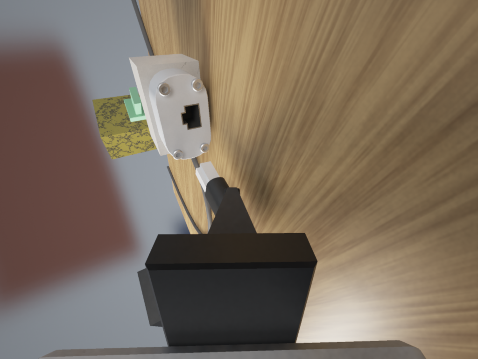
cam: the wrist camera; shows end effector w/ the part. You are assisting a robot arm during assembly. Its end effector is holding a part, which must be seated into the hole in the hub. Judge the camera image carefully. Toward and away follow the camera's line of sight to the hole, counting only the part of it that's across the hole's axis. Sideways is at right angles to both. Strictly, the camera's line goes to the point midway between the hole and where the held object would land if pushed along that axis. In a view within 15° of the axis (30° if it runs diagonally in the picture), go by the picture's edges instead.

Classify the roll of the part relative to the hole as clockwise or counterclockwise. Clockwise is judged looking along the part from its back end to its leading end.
clockwise

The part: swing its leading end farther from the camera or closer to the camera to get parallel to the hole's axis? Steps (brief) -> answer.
Leading end at [204, 168]
20 mm back along its center line: [218, 193]
If it were straight, that would be at [217, 187]
The difference has a component of 5.9 px farther from the camera
At about 1.3 px/mm, that's 5.9 / 1.3 = 4.5 mm
Its back end leans asin(4.5 / 20) = 13° that way, so its leading end points closer to the camera
So: farther

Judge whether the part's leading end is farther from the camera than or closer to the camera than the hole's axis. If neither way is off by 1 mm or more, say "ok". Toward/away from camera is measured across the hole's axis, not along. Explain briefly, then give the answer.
Leading end at [204, 168], hole at [193, 116]
Gap along the axis ≈ 7.7 mm
Pushed straight in, it lands at [199, 162]
Its miss has a component of 39.7 px farther from the camera
Scale that way ≈ 1.51 px/mm
Offset = 39.7 / 1.51 = 26.3 mm
So: farther

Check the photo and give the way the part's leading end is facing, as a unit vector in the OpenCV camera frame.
[-0.47, -0.72, 0.51]
